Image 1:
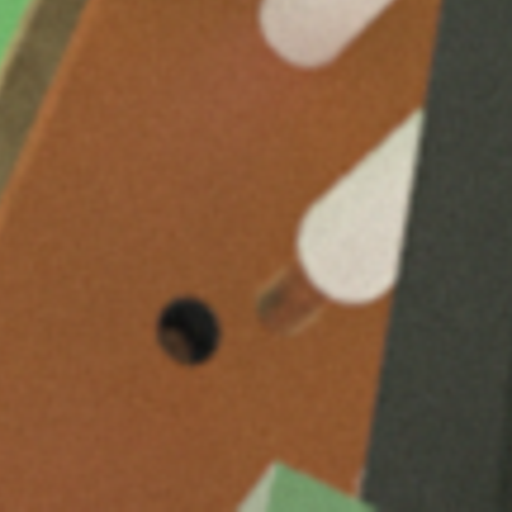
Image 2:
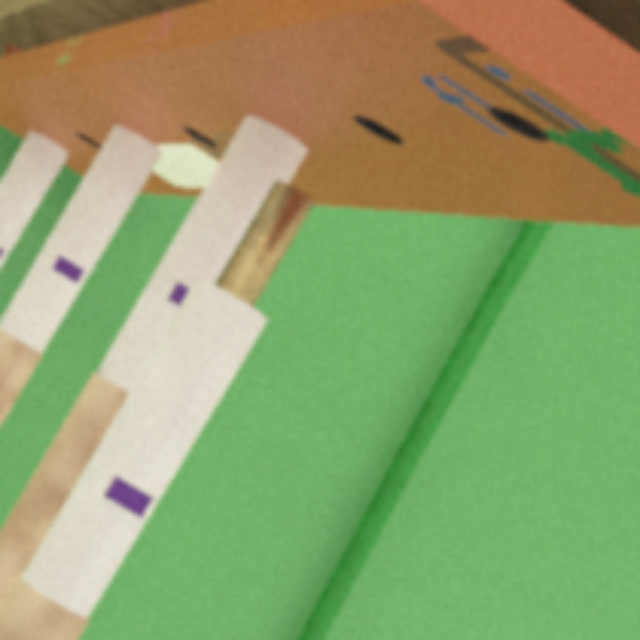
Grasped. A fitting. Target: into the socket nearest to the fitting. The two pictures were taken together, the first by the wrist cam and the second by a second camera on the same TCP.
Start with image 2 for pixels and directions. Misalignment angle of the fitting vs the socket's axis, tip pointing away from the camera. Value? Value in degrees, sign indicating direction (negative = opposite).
0
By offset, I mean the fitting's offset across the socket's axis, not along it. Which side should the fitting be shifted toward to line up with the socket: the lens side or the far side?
the far side
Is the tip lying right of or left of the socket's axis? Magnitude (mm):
Left, 3 mm
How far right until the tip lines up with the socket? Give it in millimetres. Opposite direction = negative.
3
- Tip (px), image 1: (282, 308)
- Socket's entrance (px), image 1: (188, 330)
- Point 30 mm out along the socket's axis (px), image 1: (368, 162)
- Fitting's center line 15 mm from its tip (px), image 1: (374, 225)
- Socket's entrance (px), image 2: (378, 130)
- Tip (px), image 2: (295, 191)
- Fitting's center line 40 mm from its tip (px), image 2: (63, 583)
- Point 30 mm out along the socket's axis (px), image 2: (204, 422)
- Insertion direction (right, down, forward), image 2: [0.51, -0.86, 0.00]
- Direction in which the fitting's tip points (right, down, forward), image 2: [0.51, -0.86, 0.00]
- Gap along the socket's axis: 9 mm
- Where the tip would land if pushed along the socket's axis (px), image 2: (345, 108)
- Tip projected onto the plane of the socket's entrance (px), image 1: (233, 352)
